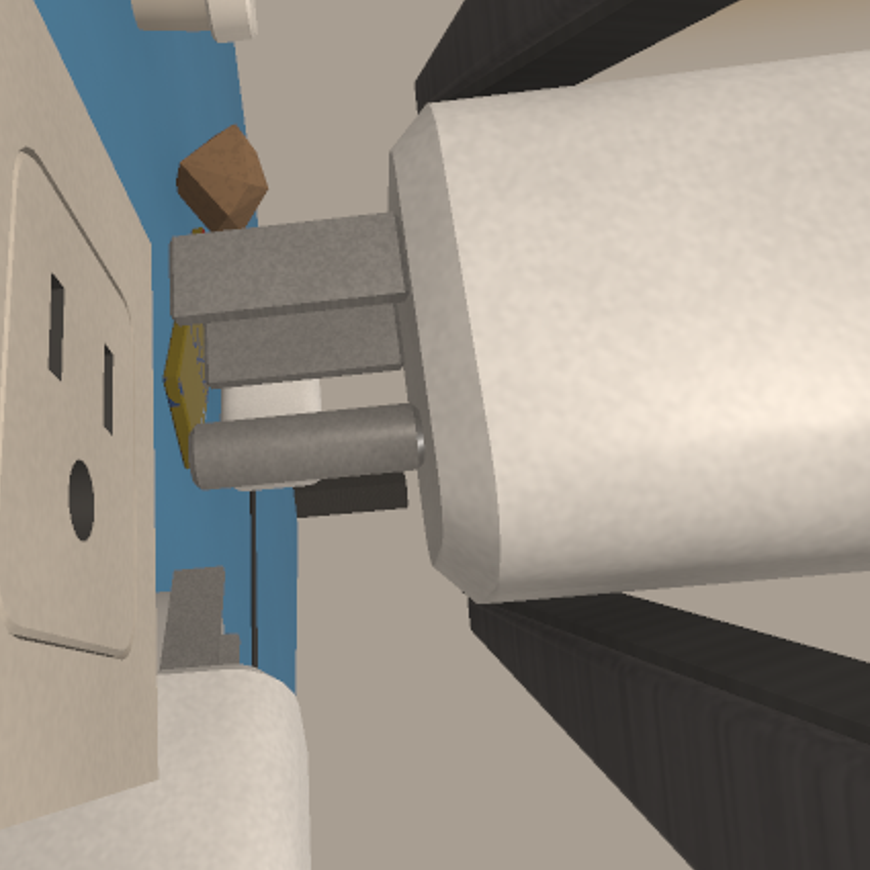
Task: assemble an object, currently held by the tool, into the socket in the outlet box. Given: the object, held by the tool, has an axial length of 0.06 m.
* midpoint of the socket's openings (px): (83, 423)
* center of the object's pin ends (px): (191, 381)
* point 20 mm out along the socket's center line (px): (349, 397)
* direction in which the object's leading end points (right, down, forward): [-0.99, 0.10, 0.06]
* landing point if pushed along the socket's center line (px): (80, 393)
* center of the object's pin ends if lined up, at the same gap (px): (194, 412)
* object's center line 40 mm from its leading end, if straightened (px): (739, 325)
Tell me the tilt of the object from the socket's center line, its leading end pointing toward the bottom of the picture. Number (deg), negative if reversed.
0
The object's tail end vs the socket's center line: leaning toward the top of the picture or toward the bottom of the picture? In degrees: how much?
0°
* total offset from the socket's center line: 2.3 mm
